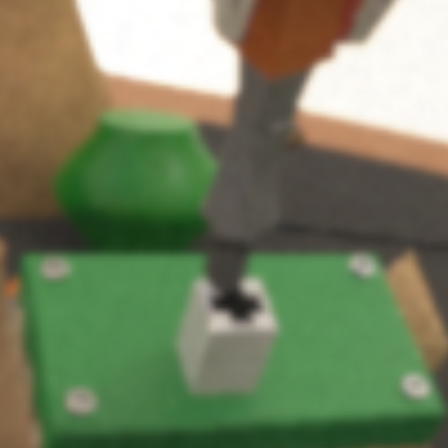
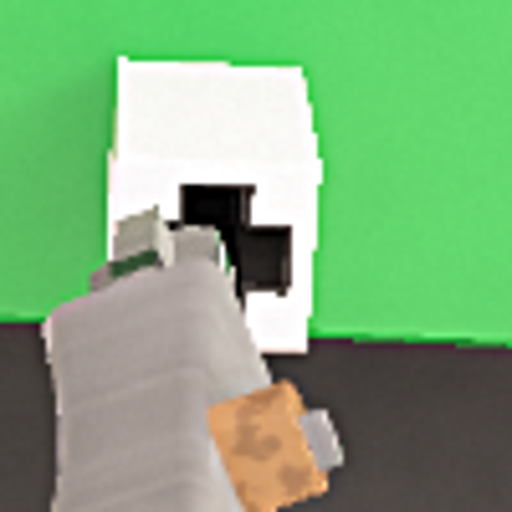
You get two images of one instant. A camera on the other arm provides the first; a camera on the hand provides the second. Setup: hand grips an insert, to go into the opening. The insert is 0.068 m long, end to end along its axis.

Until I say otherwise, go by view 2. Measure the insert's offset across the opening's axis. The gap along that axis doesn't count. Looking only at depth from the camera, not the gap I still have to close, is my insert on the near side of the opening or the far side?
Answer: It's on the near side.

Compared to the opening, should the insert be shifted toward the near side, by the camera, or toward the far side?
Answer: Toward the far side, 2.1 mm.

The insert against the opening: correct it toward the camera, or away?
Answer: away

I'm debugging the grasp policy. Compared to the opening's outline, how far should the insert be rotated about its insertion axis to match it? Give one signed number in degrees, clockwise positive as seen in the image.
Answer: 25°

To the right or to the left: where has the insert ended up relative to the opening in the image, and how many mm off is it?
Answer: To the left, 2.8 mm

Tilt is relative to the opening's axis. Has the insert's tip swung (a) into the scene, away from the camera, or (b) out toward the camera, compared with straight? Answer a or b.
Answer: a

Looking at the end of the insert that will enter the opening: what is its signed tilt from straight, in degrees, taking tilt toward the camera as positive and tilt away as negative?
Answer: -2°

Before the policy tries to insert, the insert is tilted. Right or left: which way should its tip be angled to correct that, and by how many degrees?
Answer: Left, 2 degrees

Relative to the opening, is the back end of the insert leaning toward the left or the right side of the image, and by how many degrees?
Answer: Toward the left side, 2 degrees
